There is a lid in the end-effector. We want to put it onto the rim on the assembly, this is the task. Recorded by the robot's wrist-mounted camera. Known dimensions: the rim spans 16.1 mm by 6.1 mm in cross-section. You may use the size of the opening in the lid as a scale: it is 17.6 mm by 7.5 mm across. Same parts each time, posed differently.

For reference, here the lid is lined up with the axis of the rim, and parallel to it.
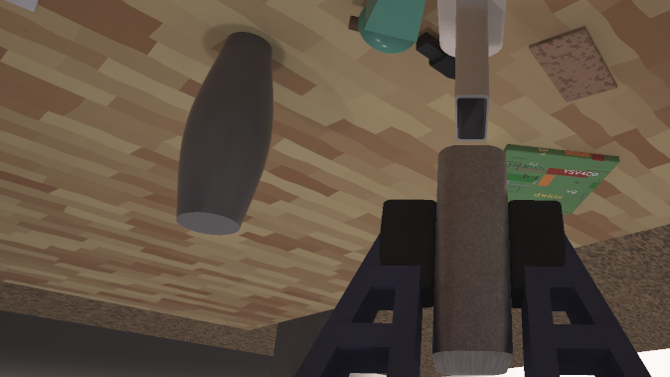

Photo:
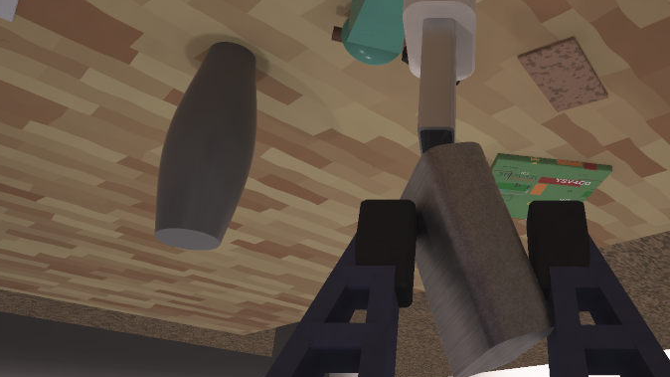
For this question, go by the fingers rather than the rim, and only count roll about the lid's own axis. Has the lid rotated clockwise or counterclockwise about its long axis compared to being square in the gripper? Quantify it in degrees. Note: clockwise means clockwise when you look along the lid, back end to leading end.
21° clockwise
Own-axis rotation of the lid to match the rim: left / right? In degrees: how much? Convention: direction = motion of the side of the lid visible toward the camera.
21° left
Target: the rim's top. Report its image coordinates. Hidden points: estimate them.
[437, 151]
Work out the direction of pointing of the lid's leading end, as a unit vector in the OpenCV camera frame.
[-0.33, -0.83, 0.45]

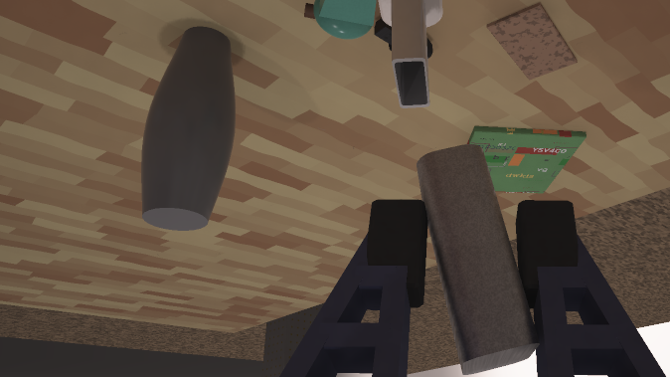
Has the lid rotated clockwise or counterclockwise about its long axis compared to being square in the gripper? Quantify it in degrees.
0°
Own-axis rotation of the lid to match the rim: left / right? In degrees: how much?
0°
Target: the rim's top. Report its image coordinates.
[411, 84]
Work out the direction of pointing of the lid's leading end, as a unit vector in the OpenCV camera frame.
[-0.24, -0.88, 0.42]

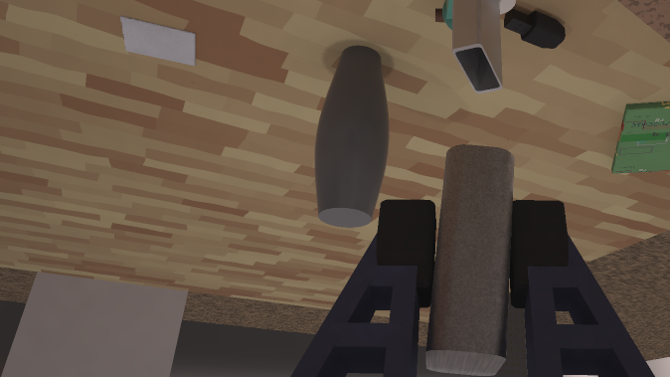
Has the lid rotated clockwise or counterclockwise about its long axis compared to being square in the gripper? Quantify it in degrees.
3° clockwise
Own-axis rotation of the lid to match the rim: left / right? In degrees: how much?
22° left
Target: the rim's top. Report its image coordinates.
[478, 70]
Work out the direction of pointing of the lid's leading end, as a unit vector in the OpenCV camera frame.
[0.08, -0.88, 0.46]

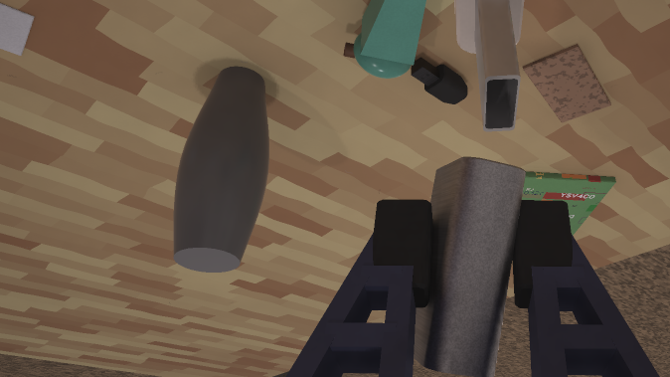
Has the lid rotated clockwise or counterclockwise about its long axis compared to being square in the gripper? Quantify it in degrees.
17° clockwise
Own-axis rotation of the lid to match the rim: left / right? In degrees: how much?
19° left
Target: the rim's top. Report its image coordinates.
[500, 105]
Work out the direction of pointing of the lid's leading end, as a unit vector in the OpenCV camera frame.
[0.17, -0.97, 0.18]

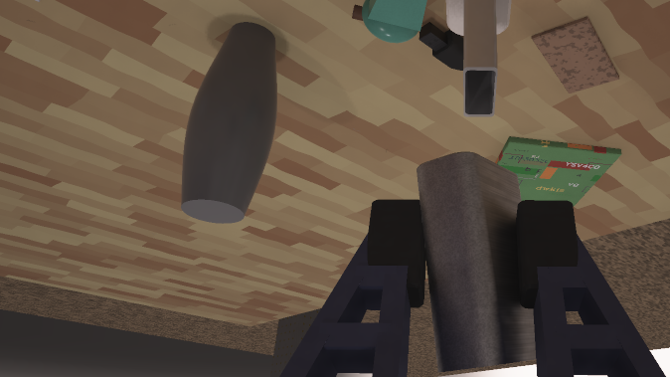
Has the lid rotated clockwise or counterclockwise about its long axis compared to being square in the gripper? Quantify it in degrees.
29° counterclockwise
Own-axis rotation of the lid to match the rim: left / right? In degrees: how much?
30° right
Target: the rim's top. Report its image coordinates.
[479, 93]
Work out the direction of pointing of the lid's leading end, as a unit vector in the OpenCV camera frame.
[-0.12, -0.94, 0.32]

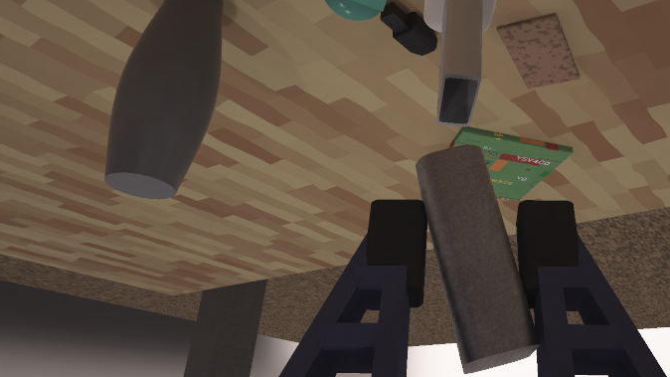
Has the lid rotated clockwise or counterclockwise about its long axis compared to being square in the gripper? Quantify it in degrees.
0°
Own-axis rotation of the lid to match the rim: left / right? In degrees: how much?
7° right
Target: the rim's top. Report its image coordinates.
[457, 102]
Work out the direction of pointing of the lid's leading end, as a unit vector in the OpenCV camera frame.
[-0.24, -0.88, 0.40]

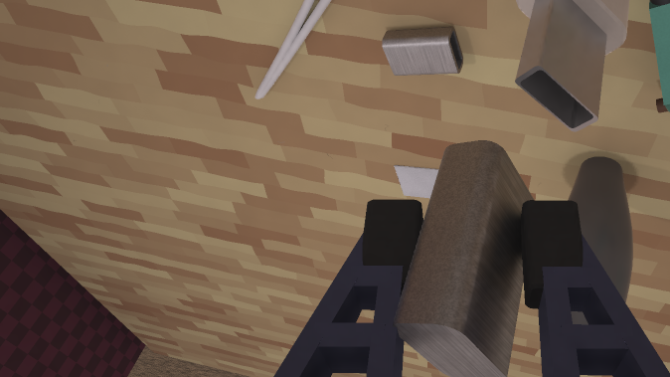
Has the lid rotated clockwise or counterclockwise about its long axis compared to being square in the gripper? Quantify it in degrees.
25° counterclockwise
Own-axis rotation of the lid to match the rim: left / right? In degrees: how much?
24° left
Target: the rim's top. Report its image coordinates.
[557, 100]
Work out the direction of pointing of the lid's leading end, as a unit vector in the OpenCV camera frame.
[0.22, -0.78, 0.58]
